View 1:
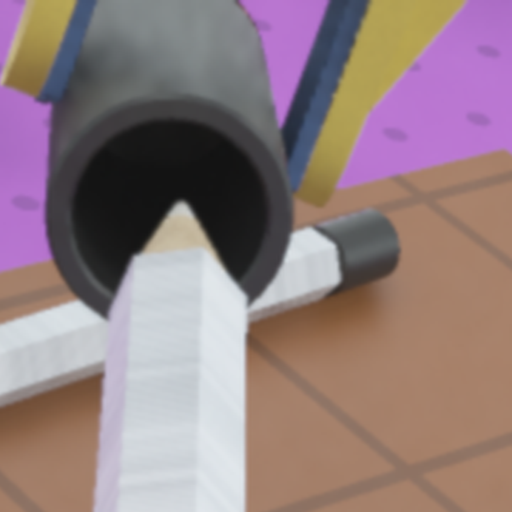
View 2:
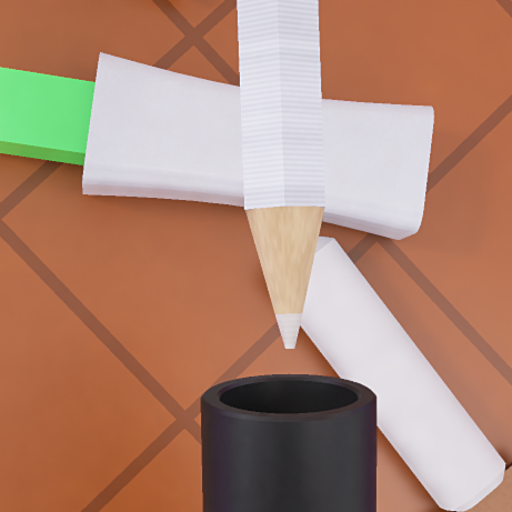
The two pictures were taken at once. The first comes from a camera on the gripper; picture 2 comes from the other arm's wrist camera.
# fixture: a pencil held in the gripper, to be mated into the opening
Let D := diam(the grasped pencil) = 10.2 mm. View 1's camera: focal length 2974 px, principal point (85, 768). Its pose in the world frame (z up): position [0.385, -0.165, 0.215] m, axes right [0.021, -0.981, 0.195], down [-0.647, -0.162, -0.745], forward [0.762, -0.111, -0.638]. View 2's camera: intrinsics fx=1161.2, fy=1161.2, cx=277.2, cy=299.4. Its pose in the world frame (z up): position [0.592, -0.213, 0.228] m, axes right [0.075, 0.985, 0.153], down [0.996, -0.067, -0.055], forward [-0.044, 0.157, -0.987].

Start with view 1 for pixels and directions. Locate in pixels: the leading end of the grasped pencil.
(181, 209)
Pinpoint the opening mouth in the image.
(169, 218)
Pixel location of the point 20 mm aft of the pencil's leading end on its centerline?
(176, 334)
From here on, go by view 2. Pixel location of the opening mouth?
(288, 394)
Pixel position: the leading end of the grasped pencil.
(290, 348)
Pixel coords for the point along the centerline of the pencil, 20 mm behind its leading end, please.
(283, 169)
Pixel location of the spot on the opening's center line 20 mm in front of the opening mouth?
(287, 220)
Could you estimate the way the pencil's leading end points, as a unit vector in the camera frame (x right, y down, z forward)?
[0.04, 1.00, -0.01]
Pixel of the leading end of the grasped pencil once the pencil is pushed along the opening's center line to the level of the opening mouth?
(290, 400)
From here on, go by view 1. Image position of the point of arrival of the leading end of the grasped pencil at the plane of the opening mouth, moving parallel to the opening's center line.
(179, 187)
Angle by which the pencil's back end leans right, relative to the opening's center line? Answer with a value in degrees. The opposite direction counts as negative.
-3
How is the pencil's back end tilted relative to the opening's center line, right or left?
Left
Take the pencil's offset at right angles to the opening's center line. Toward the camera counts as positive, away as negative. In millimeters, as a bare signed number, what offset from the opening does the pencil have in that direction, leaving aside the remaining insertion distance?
2.5
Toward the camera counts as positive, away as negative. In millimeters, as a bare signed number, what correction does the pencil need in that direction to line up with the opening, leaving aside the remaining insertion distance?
-2.5
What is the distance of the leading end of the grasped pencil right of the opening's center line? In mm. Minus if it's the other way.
1.0
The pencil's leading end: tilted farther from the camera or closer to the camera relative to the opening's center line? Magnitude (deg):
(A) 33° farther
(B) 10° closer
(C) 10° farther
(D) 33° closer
B
